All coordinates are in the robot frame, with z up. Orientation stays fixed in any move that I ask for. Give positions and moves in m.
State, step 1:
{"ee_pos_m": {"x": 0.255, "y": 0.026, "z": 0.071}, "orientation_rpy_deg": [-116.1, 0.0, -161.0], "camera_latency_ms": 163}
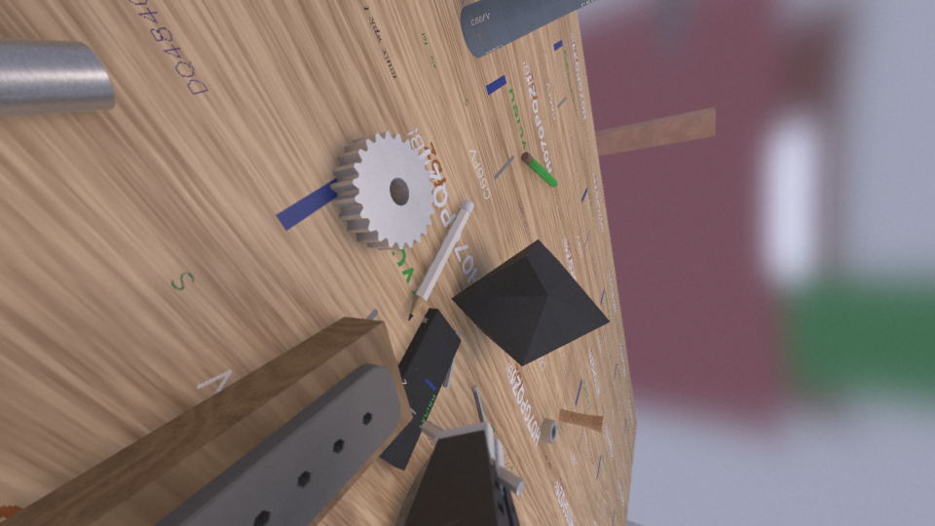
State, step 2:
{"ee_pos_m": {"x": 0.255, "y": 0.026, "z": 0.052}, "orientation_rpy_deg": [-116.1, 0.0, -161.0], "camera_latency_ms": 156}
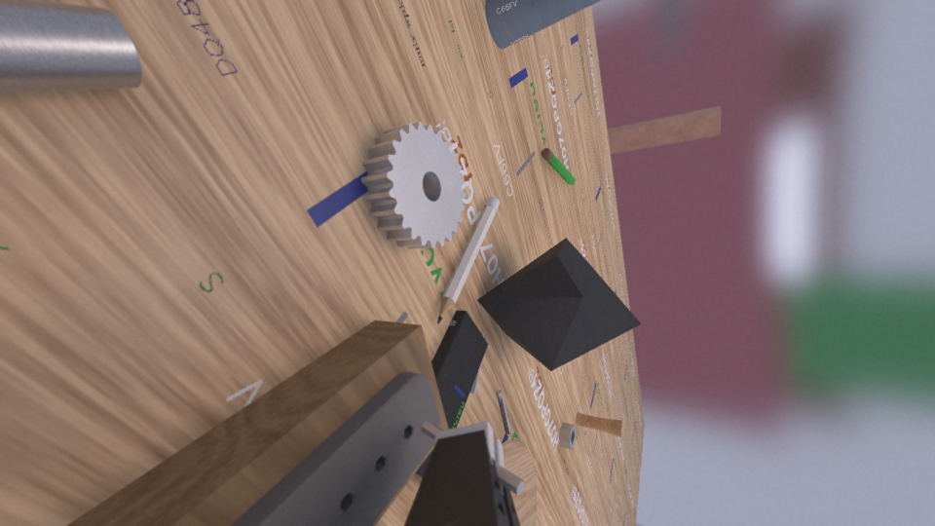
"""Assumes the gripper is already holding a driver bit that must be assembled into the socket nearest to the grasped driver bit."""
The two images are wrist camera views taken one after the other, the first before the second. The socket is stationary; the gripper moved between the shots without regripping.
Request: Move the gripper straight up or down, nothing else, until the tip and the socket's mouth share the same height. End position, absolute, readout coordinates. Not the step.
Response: {"x": 0.255, "y": 0.026, "z": 0.046}

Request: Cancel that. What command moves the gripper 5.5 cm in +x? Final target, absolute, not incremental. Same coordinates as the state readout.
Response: {"x": 0.310, "y": 0.026, "z": 0.052}

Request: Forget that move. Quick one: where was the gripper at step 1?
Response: {"x": 0.255, "y": 0.026, "z": 0.071}

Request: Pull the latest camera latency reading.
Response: 156 ms
